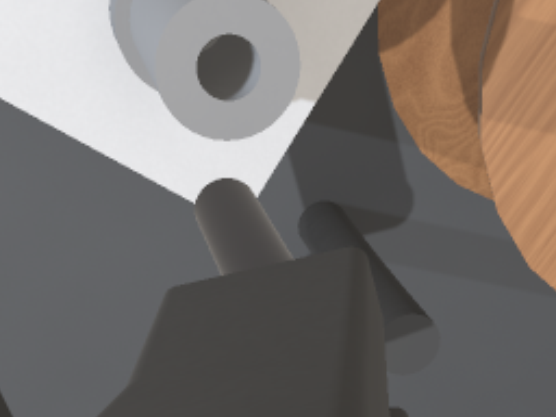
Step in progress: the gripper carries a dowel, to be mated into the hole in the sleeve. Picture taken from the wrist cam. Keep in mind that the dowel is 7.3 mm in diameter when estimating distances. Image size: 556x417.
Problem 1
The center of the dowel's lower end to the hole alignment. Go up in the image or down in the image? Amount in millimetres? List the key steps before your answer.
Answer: Leading end at [226, 208], hole at [228, 68]
Gap along the axis ≈ 7.9 mm
Pushed straight in, it lands at [214, 186]
Its miss has a component of 116.7 px down in the image
Scale that way ≈ 8.45 px/mm
Offset = 116.7 / 8.45 = 13.8 mm
Answer: 13.8 mm up
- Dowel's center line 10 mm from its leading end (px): [242, 240]
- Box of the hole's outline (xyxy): [196, 34, 260, 100]
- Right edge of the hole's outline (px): [260, 65]
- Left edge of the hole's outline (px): [196, 70]
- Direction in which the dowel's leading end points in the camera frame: [-0.26, -0.50, 0.83]
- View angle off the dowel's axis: 22°
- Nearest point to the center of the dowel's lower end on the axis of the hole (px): [242, 85]
